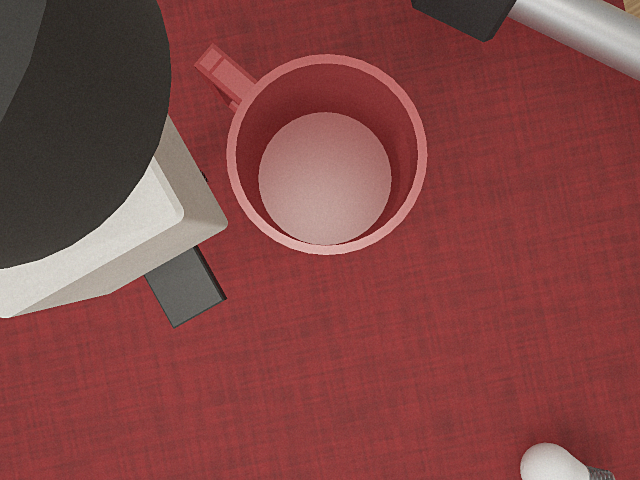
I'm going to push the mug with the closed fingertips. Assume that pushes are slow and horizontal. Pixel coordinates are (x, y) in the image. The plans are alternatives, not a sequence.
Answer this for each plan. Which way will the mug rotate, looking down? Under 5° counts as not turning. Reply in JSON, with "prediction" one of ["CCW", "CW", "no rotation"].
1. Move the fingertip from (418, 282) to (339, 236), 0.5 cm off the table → {"prediction": "CW"}
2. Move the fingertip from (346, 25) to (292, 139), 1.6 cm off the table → {"prediction": "CCW"}
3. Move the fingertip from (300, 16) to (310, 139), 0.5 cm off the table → {"prediction": "no rotation"}
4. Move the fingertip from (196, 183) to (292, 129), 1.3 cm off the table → {"prediction": "CW"}
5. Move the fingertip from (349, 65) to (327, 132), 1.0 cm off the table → {"prediction": "no rotation"}
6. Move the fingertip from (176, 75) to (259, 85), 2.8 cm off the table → {"prediction": "CW"}
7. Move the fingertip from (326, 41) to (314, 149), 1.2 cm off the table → {"prediction": "no rotation"}
